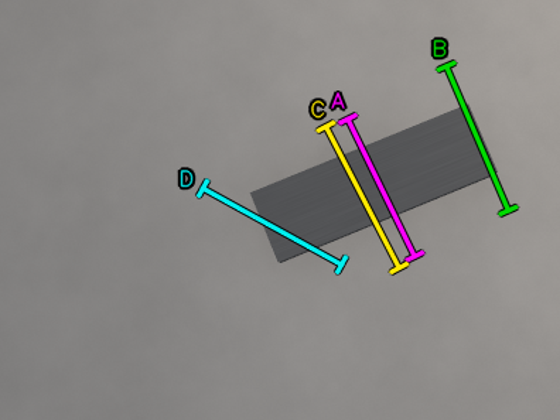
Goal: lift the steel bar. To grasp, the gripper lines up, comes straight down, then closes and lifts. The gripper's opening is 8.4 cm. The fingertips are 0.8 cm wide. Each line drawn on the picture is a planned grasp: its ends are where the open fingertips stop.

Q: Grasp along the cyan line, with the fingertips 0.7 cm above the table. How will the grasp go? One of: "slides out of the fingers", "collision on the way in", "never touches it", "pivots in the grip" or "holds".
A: slides out of the fingers
